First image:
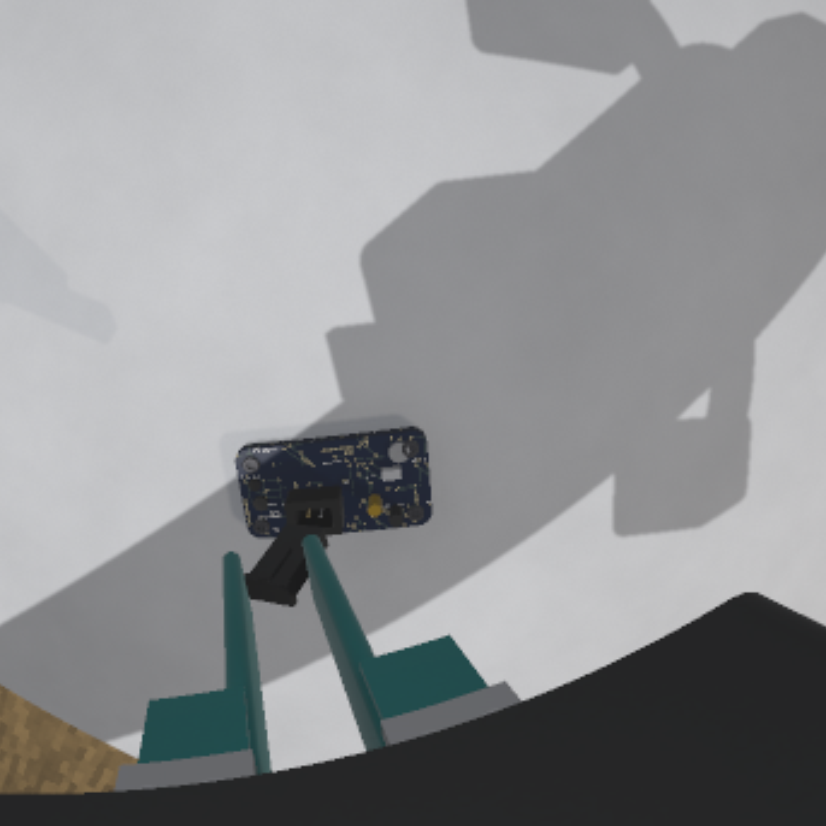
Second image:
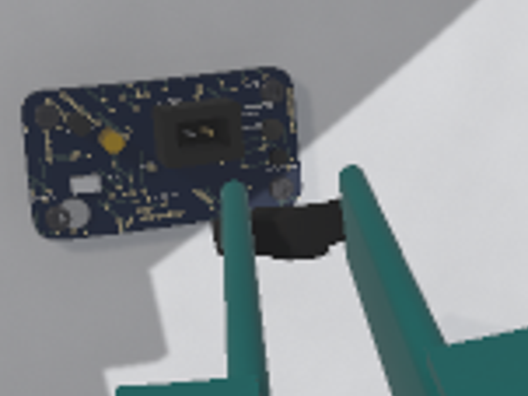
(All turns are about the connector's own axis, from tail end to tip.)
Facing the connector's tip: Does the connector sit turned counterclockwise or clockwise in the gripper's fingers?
Clockwise

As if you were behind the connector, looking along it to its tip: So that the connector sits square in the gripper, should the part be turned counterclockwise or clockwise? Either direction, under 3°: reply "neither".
Clockwise

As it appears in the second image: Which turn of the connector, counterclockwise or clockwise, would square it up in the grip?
Clockwise

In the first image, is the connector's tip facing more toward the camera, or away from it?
Away

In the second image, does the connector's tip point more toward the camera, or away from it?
Away
